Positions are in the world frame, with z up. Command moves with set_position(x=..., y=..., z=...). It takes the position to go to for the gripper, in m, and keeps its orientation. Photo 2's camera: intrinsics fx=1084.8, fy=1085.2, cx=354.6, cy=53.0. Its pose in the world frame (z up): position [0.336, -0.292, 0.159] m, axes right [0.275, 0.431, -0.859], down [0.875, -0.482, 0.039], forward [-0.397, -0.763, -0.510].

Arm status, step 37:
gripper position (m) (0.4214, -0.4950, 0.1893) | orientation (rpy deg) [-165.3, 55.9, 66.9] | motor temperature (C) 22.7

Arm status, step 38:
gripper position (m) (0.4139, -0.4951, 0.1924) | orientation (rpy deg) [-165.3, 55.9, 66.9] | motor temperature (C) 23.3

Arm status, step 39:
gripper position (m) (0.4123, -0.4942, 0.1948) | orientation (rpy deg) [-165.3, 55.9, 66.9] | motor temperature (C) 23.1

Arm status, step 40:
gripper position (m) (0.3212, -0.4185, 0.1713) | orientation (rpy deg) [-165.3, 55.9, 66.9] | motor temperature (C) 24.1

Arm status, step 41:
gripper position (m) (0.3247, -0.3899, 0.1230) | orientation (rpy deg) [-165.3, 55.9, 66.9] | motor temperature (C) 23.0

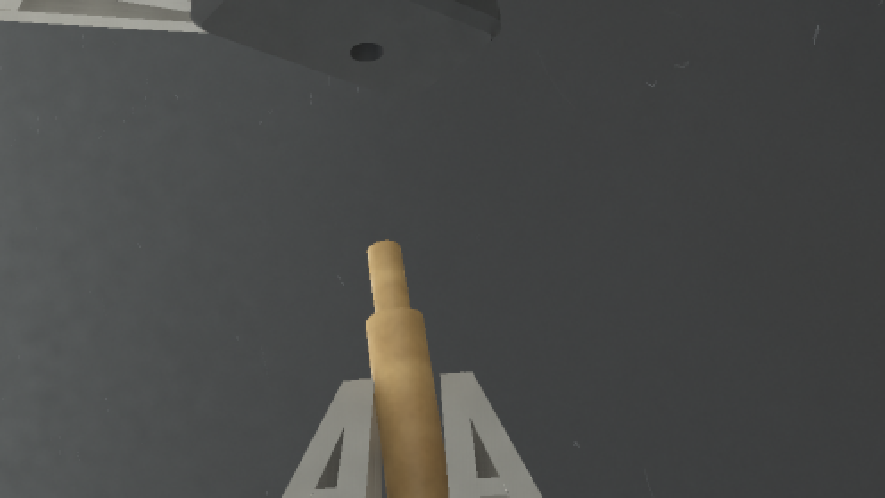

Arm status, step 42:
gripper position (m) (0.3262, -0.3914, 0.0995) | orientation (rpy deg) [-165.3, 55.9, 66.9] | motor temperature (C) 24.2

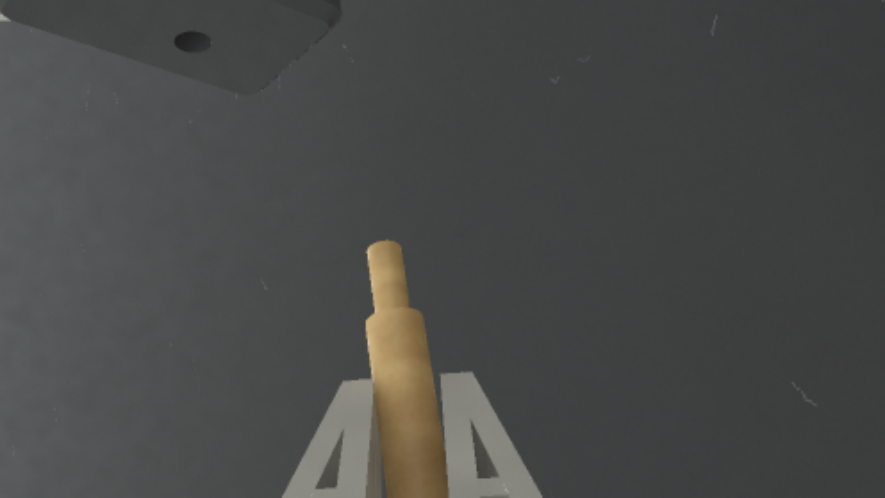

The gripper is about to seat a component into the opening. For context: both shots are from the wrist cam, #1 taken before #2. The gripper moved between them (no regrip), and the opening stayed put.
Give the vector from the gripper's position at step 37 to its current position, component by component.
(-0.0952, 0.1036, -0.0898)
